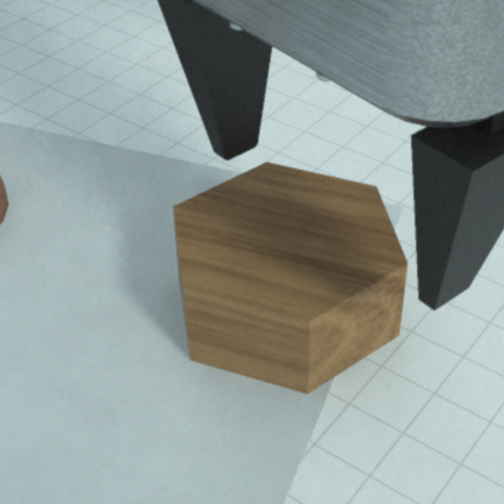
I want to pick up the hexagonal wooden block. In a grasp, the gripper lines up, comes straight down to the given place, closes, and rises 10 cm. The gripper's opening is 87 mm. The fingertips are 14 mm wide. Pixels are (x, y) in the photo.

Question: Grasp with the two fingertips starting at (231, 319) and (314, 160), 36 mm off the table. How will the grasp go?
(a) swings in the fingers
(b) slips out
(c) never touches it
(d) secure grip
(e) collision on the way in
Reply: c
